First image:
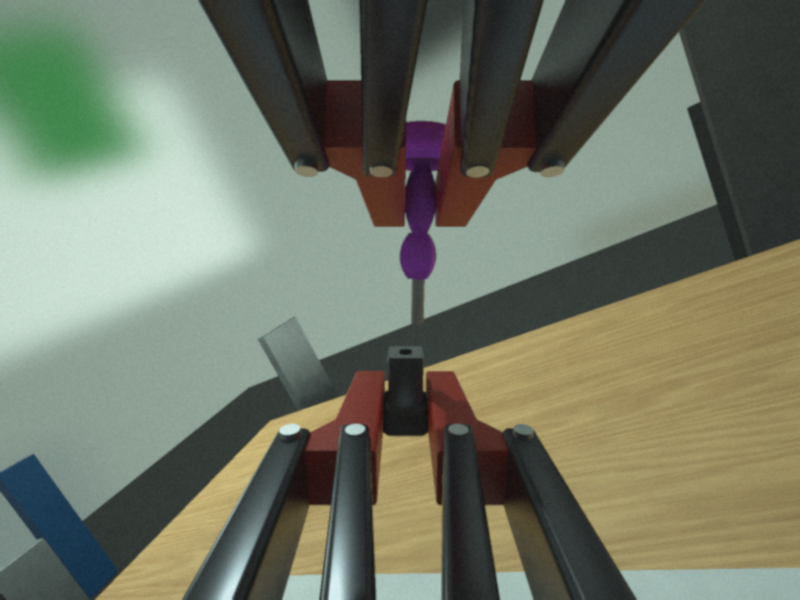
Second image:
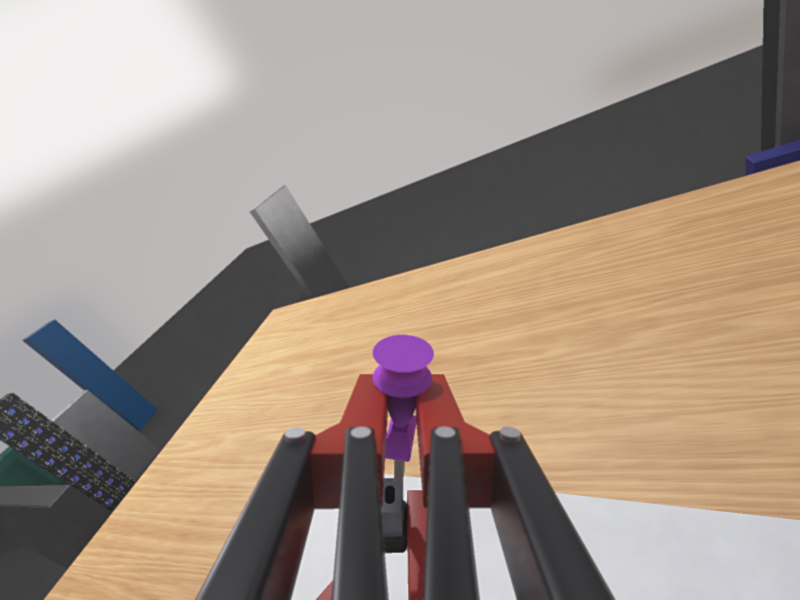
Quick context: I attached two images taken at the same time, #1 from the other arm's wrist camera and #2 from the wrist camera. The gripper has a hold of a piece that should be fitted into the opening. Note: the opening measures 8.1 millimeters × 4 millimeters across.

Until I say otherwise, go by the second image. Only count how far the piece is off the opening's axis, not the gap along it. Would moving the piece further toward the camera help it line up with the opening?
Yes
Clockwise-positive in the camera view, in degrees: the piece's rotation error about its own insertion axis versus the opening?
9.2°
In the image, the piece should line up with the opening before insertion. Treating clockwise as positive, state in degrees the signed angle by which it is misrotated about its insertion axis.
+9.2°
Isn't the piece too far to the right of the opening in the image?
Yes
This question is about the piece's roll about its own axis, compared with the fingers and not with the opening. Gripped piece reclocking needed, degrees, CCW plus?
+9.2°
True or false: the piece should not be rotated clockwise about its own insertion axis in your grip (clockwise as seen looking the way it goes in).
True
